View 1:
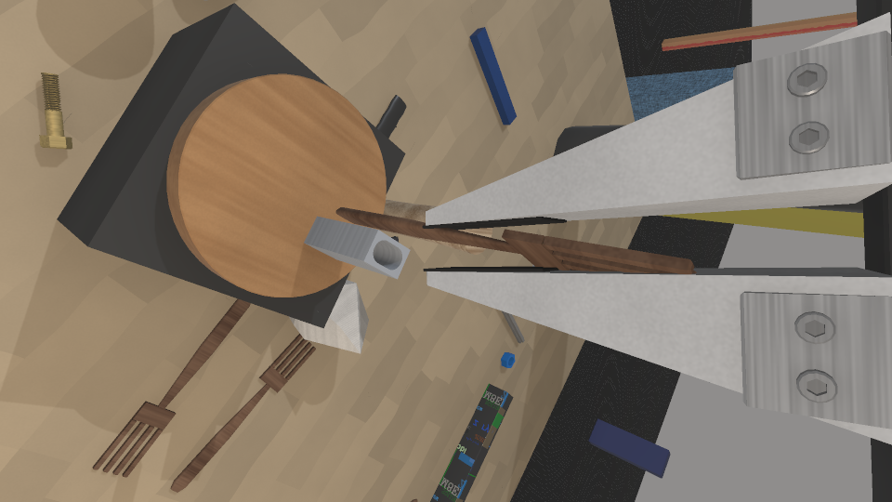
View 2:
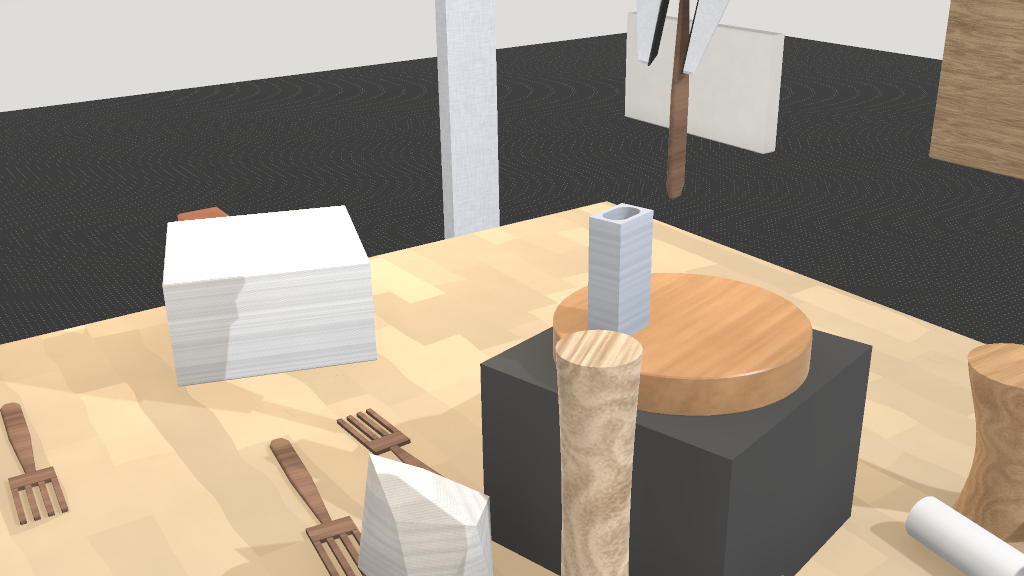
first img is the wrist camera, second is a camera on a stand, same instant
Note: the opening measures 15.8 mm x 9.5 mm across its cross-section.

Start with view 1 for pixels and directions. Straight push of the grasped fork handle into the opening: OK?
No. Move the grasped fork handle 11 mm down in the image and 26 mm away from the camera. Then push it straight in.
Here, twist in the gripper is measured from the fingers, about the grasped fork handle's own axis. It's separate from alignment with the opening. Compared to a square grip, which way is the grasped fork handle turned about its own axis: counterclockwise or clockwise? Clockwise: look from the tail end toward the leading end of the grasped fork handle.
Clockwise
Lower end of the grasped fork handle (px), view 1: [341, 214]
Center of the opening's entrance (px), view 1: [388, 255]
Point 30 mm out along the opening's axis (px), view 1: [443, 270]
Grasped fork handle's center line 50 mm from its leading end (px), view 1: [445, 234]
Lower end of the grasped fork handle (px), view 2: [674, 196]
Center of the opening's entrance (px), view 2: [621, 213]
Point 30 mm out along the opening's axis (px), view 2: [623, 128]
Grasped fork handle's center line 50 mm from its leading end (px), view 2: [681, 57]
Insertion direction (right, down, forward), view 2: [0.01, 0.93, 0.38]
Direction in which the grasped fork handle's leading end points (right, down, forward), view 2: [0.01, 0.93, 0.37]
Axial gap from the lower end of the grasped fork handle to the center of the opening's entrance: 0 mm
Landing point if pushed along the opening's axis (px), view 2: [674, 197]
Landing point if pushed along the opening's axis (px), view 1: [341, 214]
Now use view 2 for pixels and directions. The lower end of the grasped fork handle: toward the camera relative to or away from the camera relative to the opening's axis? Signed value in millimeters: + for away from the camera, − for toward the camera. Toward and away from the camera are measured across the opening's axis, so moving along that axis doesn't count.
+21
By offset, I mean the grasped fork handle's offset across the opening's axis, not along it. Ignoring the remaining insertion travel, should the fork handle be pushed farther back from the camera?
No.
